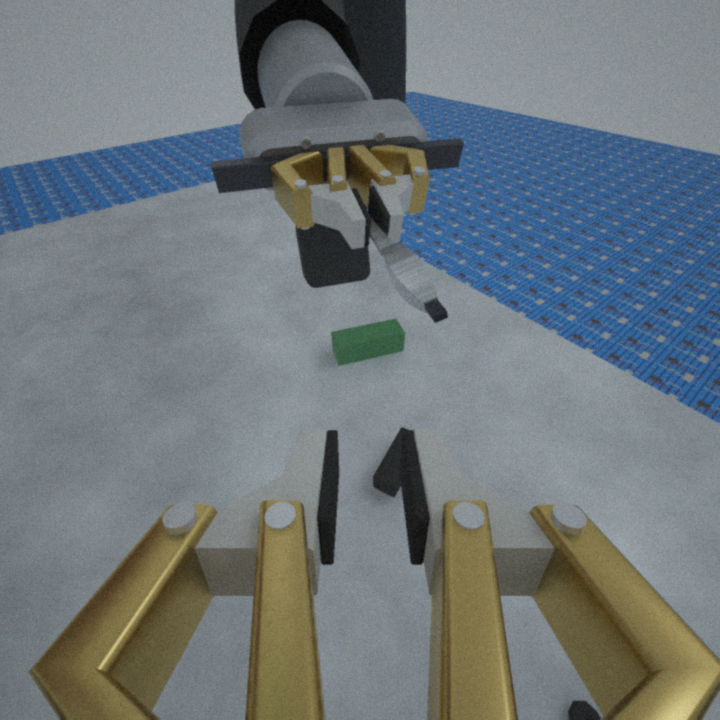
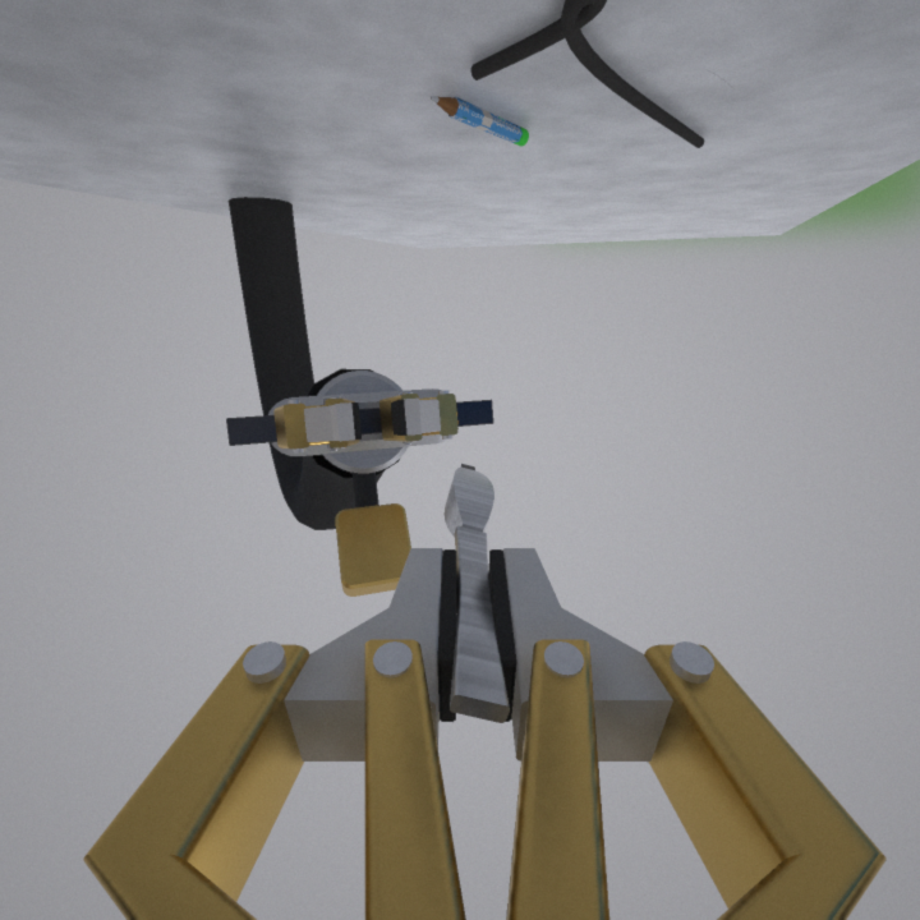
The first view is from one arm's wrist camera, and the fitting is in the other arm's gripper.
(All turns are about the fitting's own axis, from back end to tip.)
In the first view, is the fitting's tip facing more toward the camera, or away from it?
Toward
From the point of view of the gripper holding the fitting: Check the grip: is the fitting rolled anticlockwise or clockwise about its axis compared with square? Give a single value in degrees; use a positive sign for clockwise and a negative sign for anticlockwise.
+16
